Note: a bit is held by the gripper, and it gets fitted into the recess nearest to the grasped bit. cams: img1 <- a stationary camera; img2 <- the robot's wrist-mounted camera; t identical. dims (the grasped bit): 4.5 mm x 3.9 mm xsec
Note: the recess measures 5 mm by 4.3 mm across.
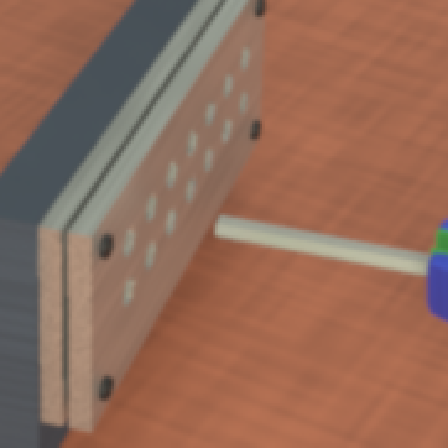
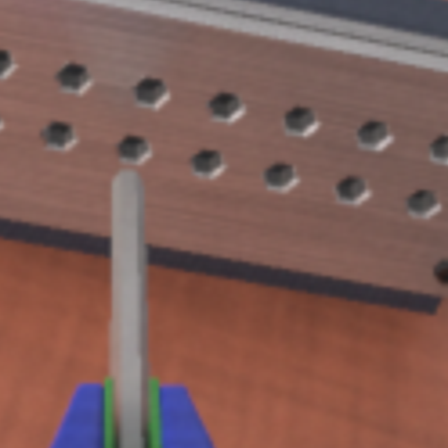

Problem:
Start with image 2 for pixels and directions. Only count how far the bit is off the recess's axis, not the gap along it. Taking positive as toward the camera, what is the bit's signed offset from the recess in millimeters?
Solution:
+2.1 mm
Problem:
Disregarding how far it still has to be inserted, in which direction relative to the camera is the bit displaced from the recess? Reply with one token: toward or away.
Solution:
toward
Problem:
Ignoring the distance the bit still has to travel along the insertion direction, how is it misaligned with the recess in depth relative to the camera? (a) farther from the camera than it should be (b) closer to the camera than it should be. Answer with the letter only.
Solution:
b
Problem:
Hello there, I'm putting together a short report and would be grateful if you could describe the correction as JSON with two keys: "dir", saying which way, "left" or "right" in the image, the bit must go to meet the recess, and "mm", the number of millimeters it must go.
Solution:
{"dir": "right", "mm": 0.9}
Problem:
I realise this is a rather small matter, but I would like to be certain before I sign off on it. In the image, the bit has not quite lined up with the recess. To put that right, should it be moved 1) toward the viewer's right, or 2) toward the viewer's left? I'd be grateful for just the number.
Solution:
1
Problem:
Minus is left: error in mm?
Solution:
-0.9 mm
